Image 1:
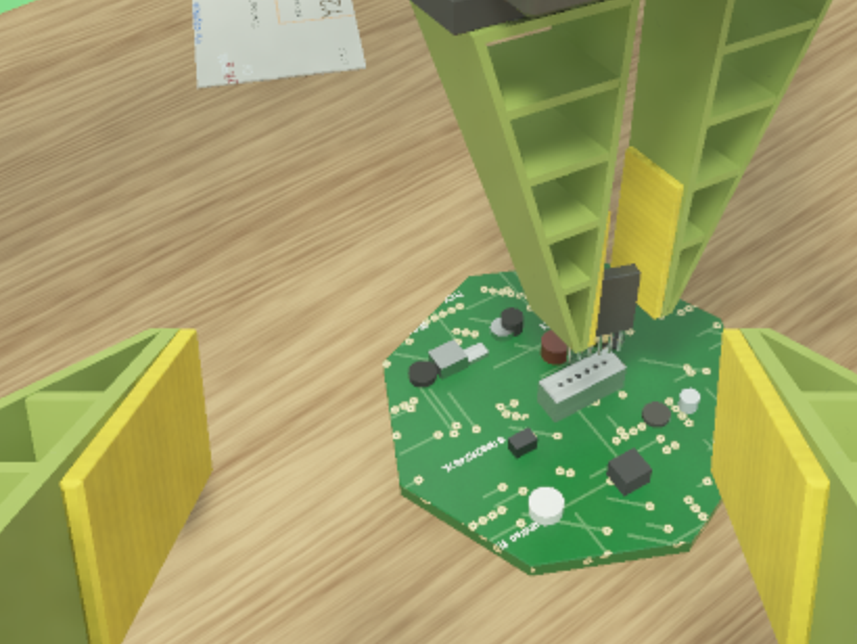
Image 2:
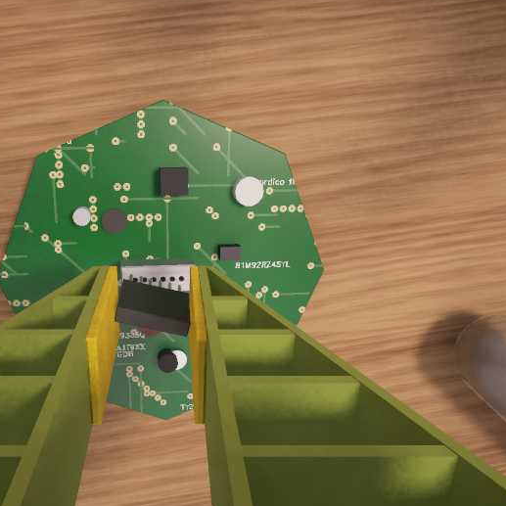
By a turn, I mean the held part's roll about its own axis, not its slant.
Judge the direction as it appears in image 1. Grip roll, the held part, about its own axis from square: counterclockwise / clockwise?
Clockwise
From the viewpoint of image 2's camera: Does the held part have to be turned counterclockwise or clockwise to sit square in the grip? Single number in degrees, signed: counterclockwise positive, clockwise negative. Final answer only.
13
